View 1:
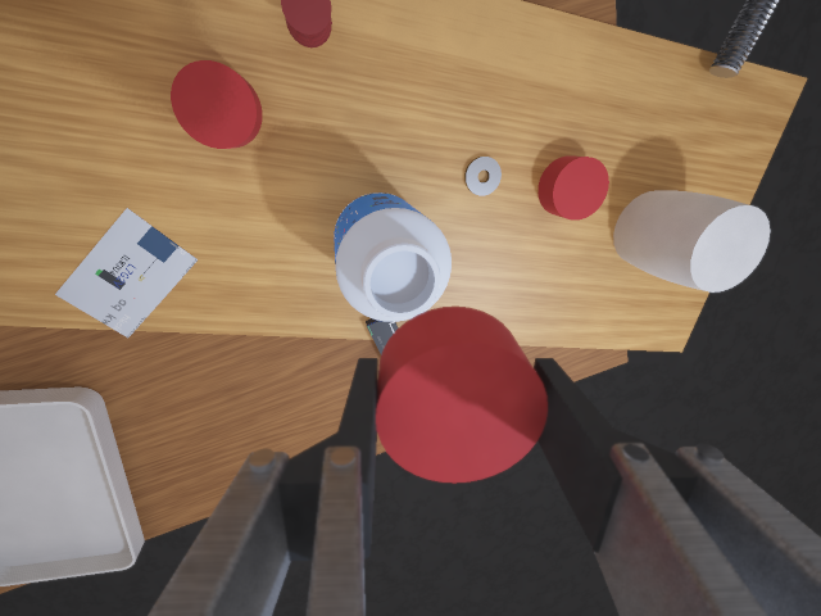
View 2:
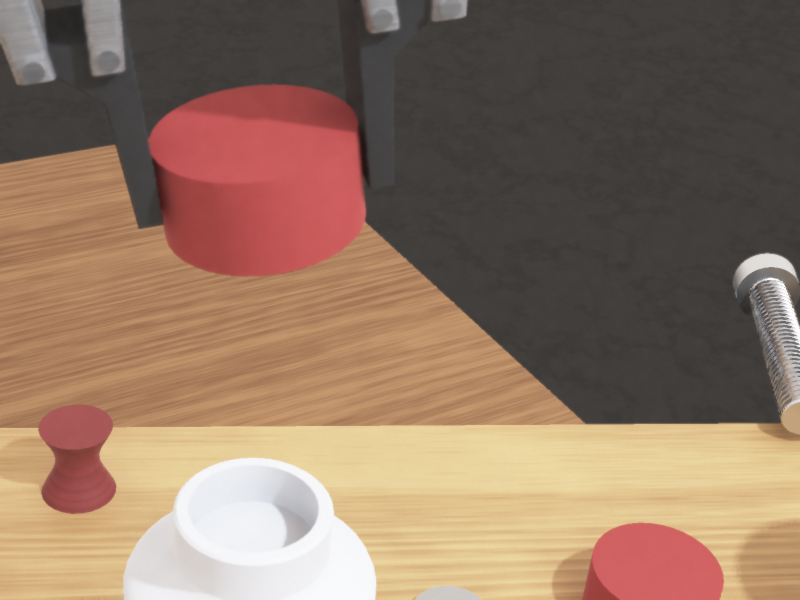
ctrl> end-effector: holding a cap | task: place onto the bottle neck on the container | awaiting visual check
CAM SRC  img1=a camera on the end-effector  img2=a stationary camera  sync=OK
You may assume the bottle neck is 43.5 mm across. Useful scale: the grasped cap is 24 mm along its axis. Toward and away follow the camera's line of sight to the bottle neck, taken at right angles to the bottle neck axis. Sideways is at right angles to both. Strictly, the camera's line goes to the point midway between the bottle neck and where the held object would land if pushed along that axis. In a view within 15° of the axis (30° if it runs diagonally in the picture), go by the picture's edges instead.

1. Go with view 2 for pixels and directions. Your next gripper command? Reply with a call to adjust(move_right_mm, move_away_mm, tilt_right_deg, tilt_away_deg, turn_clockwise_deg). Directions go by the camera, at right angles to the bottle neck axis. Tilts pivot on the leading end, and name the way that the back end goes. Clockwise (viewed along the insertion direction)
adjust(0.0, 0.0, 9, 2, 0)

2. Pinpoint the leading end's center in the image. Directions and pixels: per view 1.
[450, 371]

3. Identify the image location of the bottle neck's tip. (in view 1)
[403, 282]

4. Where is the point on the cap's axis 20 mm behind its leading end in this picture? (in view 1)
[459, 409]

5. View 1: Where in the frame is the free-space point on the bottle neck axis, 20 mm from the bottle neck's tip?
[410, 296]

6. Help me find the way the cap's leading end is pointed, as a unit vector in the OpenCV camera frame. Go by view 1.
[-0.04, -0.39, 0.92]

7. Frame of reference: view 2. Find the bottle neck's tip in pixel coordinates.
[254, 507]

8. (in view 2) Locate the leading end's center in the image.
[265, 221]

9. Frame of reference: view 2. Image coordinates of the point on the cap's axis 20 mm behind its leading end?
[255, 146]

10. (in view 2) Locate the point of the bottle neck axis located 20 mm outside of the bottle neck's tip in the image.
[256, 449]

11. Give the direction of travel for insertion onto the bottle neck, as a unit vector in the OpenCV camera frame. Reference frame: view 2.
[-0.09, 0.84, 0.54]

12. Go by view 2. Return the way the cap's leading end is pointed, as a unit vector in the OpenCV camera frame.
[0.06, 0.82, 0.57]

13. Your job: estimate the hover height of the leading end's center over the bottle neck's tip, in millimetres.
89.5 mm

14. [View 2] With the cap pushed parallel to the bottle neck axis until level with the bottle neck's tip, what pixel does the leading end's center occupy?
[254, 507]

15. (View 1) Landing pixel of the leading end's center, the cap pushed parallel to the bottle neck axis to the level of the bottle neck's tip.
[403, 283]

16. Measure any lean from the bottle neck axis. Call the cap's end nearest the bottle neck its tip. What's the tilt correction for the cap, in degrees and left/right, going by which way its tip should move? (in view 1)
7.7° left

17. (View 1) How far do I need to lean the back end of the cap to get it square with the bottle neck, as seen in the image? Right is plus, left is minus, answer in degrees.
7.7°
